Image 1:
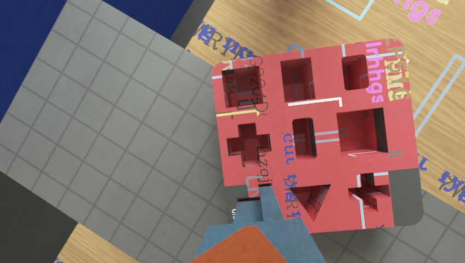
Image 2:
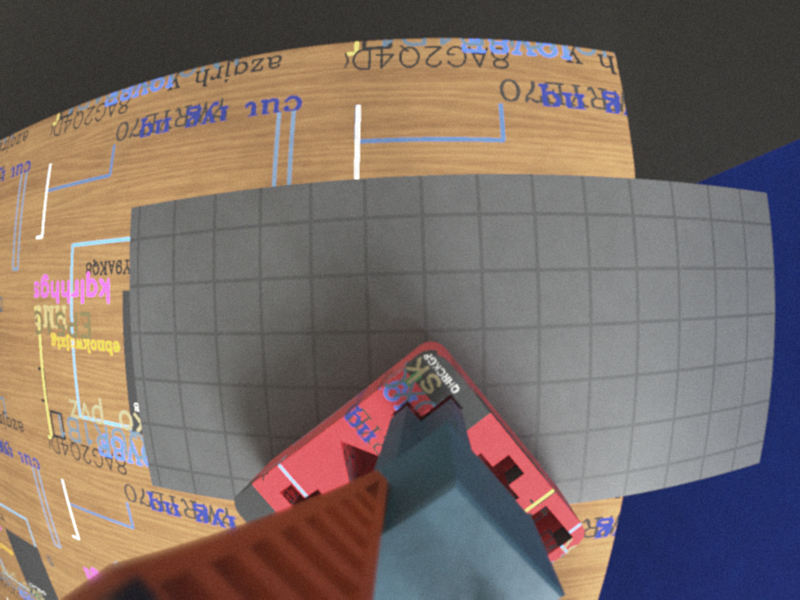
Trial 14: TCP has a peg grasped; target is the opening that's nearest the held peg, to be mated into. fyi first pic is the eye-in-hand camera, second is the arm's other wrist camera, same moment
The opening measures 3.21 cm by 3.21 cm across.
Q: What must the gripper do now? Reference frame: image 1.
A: It's lined up and straight, so slide it straight in.
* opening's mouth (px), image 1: (255, 203)
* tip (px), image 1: (255, 205)
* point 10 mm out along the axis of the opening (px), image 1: (255, 206)
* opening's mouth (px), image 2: (432, 418)
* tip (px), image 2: (432, 423)
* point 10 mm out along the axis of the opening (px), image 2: (432, 424)
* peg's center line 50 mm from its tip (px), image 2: (433, 459)
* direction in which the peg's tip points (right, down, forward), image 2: [0.07, -0.01, 1.00]
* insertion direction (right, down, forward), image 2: [0.07, -0.01, 1.00]
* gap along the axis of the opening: 8 mm
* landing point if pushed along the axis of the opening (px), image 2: (432, 418)
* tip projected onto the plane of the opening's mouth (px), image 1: (255, 203)

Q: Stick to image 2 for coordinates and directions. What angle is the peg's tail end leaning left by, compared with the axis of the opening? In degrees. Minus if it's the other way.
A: 0
